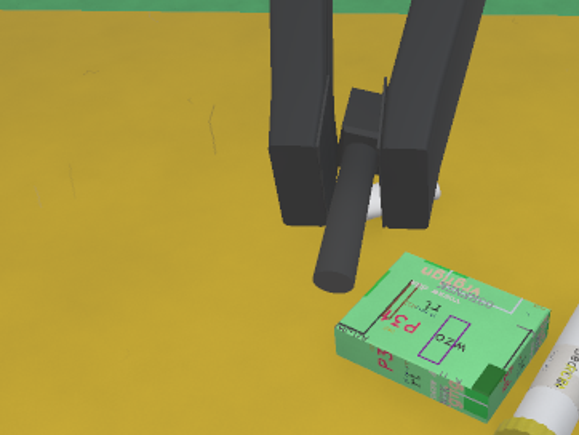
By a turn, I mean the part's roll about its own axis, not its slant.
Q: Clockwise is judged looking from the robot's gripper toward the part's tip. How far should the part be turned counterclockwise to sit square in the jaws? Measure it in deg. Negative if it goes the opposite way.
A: -12

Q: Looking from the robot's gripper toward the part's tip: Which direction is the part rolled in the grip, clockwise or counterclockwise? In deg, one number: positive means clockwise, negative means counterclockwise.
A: -12

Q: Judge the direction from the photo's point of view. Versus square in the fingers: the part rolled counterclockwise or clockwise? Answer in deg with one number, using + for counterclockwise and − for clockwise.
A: -12

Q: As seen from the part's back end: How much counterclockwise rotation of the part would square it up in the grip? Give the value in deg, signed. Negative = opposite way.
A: -12
